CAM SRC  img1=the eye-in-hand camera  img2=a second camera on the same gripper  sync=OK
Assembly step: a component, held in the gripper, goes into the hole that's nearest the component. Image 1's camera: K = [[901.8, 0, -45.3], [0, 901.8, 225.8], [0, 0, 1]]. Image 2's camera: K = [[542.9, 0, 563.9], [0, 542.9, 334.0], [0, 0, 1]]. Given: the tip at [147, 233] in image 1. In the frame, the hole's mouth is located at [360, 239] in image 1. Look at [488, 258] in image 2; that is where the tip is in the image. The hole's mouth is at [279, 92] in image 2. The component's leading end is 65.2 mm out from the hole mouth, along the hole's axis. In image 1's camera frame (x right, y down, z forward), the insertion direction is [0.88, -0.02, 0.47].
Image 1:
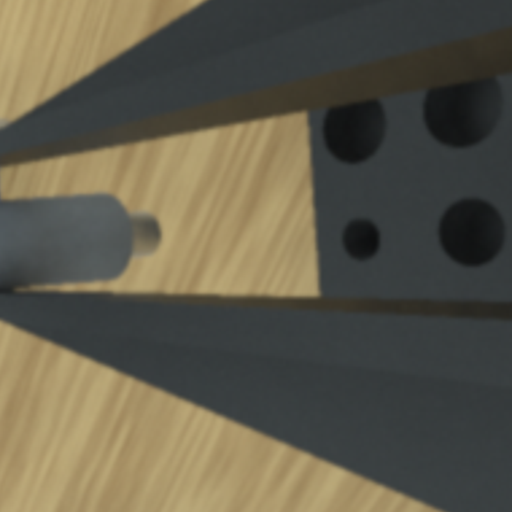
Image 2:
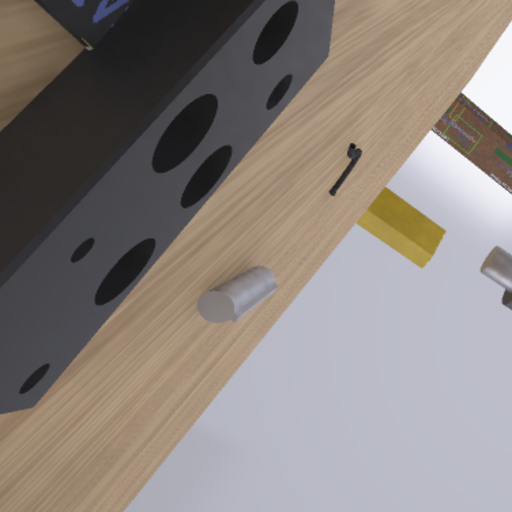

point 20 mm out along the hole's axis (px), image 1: [302, 241]
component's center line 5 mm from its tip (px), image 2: [503, 268]
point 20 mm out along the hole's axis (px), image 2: [352, 146]
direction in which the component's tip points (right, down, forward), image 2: [-0.78, -0.51, -0.37]
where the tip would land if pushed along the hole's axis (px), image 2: [272, 100]
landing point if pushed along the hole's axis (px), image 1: [359, 228]
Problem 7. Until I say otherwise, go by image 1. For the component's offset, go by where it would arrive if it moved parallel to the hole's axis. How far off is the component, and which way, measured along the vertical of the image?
2.6 mm toward the top
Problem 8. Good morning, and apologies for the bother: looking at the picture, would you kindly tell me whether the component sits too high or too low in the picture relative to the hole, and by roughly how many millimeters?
Too high, by 2.6 mm
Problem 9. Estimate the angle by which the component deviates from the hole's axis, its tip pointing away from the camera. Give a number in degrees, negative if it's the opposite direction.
+0.1
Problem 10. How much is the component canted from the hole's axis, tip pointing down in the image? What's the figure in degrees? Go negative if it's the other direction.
-2.3
